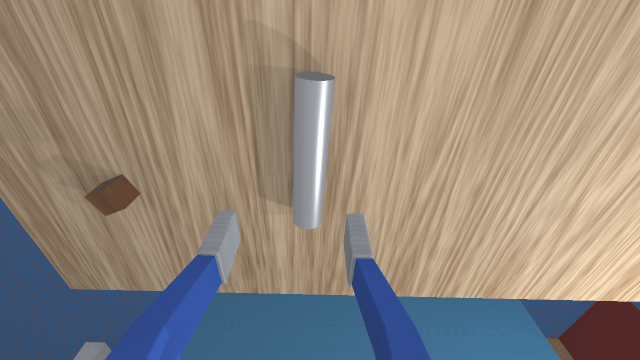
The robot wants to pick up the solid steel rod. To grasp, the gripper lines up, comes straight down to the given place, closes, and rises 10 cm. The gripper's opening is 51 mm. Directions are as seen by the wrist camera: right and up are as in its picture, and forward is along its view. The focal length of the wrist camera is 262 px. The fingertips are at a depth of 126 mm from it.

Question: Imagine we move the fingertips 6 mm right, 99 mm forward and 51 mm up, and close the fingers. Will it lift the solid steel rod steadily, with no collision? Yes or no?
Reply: Yes

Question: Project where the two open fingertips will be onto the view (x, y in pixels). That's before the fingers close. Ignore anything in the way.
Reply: (280, 145) and (340, 147)

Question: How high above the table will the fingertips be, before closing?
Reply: 8 mm

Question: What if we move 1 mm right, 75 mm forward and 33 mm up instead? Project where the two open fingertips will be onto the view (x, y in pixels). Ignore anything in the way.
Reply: (270, 165) and (337, 167)

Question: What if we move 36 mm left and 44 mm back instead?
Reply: (78, 251) and (244, 254)
